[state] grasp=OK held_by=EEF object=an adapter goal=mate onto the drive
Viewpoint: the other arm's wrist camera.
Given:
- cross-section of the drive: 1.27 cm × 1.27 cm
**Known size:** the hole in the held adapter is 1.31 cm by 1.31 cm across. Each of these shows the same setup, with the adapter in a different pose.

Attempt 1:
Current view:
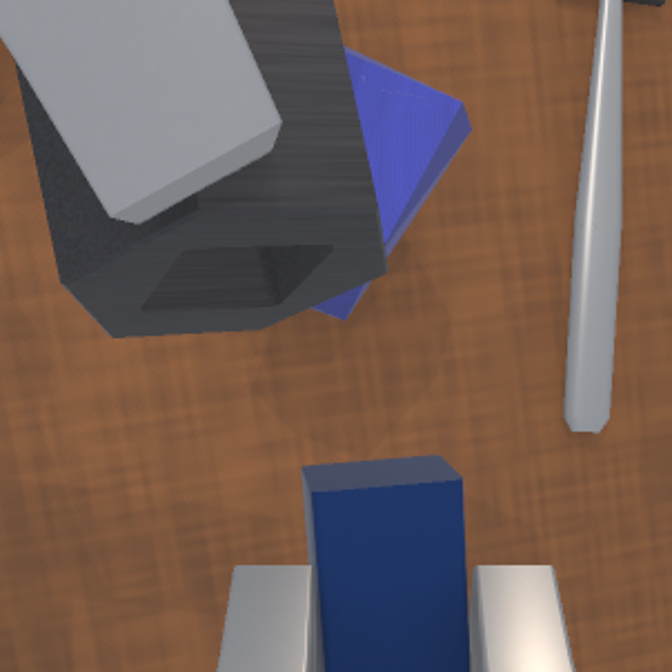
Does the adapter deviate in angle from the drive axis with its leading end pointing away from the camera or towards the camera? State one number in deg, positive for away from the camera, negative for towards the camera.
-22
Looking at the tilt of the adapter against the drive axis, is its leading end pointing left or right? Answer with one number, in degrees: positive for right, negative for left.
+8
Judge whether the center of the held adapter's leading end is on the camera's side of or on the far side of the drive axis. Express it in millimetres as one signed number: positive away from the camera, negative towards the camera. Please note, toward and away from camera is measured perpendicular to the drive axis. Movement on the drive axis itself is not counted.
-0.1

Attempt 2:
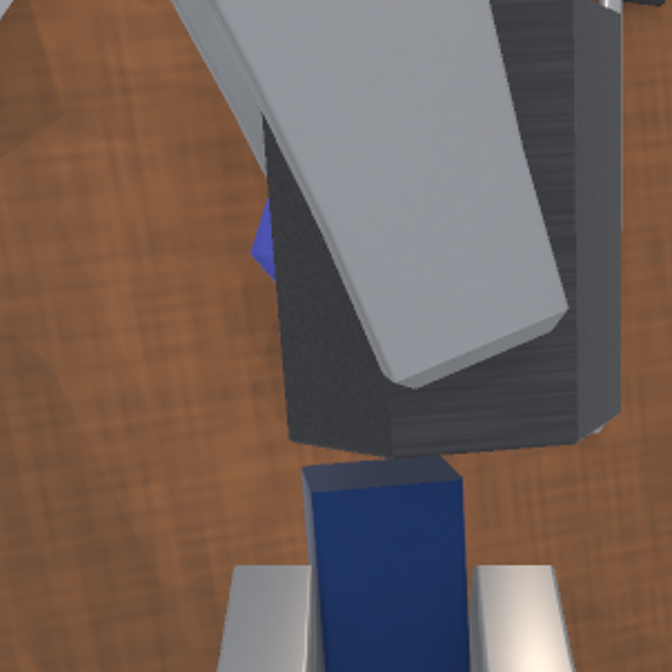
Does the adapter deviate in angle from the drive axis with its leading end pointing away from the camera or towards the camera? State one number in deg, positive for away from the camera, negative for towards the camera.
0
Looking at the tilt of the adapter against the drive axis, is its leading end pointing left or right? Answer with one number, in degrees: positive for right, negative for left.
0
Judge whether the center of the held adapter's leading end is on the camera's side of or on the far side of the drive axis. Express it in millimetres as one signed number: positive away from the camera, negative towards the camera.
+1.1
